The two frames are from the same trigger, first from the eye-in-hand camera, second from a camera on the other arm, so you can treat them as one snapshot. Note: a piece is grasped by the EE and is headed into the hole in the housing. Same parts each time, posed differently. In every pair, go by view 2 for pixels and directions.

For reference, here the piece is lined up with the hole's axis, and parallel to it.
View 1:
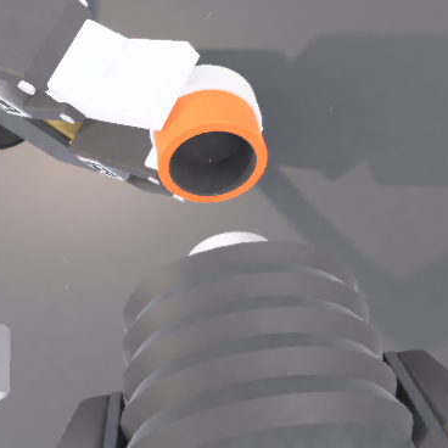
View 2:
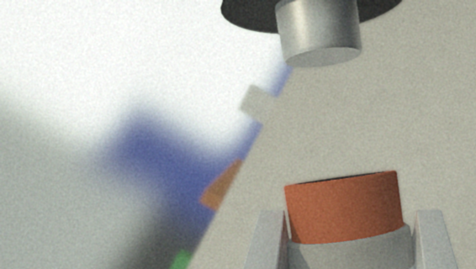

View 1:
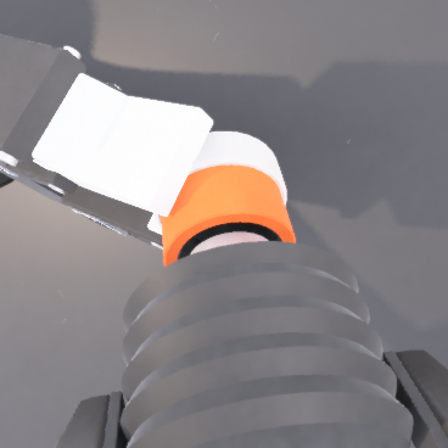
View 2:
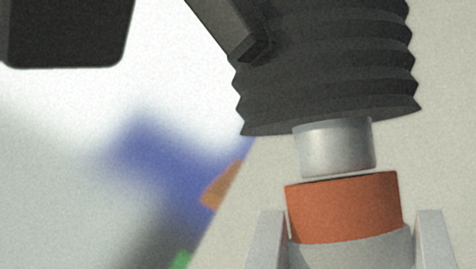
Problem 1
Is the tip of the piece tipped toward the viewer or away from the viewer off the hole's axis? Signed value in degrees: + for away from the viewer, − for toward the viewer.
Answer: 0.2
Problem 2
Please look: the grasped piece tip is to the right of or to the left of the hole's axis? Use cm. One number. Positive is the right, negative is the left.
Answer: -0.02
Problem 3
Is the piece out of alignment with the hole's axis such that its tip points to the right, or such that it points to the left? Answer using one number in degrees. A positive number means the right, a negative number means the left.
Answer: 0.3

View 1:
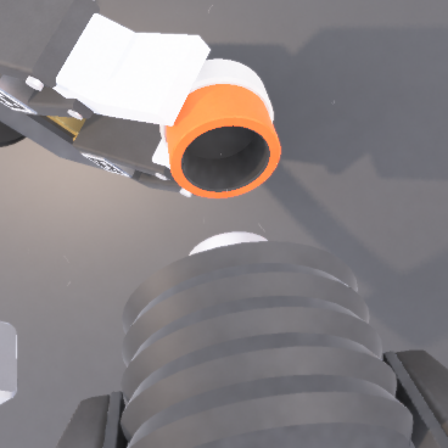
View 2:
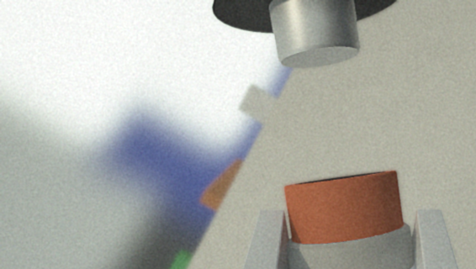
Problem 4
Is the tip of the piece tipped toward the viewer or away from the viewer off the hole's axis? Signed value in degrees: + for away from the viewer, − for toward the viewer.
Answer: 0.4
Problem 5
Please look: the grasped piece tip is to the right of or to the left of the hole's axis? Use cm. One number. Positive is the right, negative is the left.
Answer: -0.08
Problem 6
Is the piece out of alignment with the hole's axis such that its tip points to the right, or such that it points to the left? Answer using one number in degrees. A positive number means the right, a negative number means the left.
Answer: 1.0

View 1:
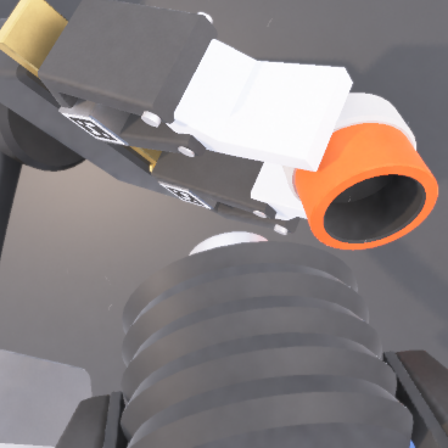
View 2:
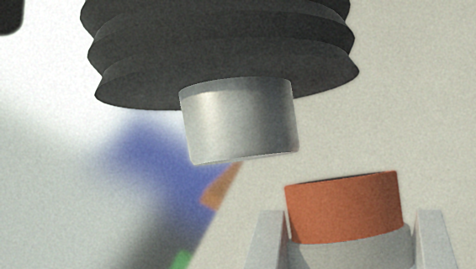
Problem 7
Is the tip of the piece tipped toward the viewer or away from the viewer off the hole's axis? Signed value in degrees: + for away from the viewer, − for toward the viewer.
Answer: 0.0
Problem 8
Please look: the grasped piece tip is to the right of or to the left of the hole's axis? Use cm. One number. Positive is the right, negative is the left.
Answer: -1.86
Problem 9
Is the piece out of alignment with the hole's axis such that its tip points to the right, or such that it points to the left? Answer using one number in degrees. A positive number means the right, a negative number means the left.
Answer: 0.0

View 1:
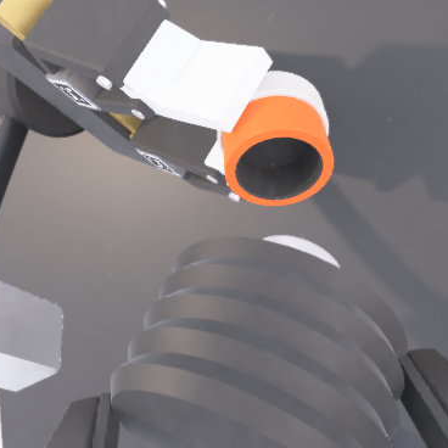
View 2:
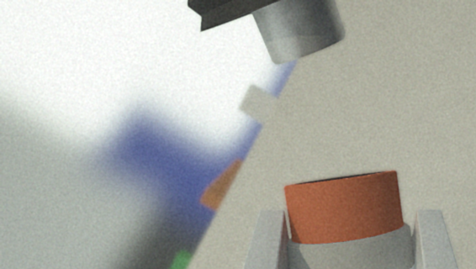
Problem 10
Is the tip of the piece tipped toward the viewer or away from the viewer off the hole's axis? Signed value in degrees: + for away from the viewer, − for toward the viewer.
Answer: 19.5
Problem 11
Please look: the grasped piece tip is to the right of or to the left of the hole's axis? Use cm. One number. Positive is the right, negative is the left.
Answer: -0.29
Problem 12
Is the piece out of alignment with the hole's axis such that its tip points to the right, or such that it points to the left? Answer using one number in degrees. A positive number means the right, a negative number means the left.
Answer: 13.0

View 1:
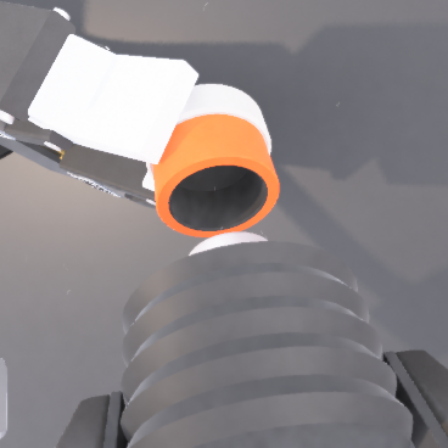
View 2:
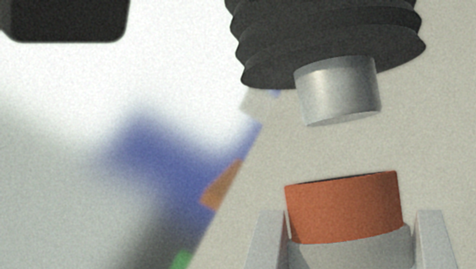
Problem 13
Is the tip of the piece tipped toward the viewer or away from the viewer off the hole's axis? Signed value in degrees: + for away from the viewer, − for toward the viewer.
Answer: -0.2
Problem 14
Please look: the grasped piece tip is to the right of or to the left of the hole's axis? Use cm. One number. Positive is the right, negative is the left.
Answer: 0.28
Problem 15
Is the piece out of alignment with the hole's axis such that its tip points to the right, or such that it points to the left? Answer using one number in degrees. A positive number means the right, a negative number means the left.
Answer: 2.7
